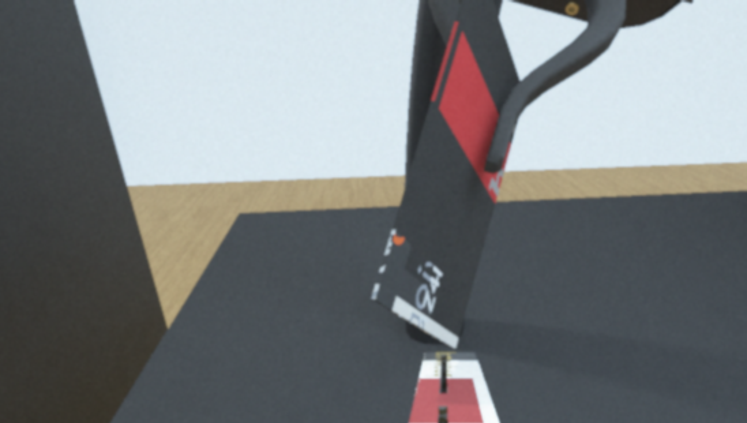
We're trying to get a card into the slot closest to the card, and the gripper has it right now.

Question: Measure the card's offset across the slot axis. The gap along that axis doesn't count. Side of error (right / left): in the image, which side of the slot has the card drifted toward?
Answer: Left
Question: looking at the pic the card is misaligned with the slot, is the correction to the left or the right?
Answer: to the right
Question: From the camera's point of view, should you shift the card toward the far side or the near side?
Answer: The far side
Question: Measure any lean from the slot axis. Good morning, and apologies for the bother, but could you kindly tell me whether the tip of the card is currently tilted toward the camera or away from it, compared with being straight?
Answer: Toward
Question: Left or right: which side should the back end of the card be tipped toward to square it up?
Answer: Left
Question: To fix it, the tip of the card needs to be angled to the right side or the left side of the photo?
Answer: It needs to be angled to the right side.
